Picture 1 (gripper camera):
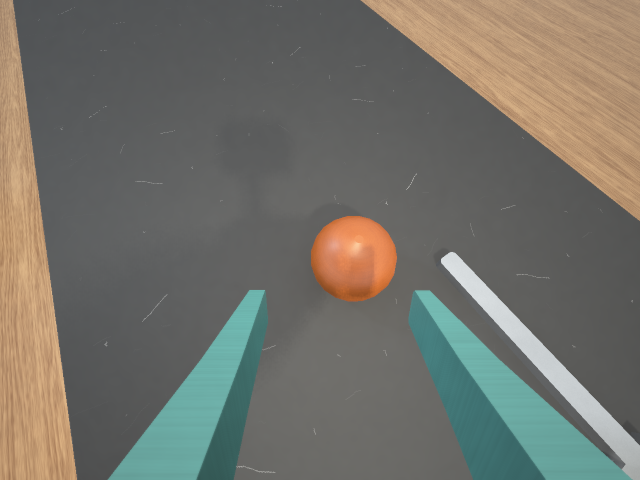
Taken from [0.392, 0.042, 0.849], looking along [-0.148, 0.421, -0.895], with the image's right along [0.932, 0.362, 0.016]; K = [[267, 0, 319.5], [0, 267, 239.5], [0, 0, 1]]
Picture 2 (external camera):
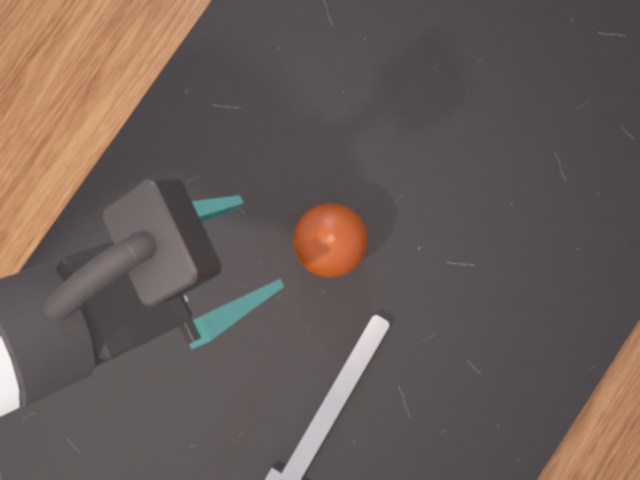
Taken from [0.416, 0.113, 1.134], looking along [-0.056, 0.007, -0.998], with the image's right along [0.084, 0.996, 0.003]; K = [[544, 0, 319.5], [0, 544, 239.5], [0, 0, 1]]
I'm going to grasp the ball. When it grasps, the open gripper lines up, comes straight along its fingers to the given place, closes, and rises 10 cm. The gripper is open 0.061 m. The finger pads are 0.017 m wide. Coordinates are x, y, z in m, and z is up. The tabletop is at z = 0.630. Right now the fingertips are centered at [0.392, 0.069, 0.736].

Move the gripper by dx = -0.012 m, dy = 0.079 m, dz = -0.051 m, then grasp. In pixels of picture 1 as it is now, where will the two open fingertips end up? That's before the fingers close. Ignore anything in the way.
[312, 213] and [395, 214]

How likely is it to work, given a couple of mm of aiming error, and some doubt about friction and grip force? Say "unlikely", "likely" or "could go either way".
unlikely
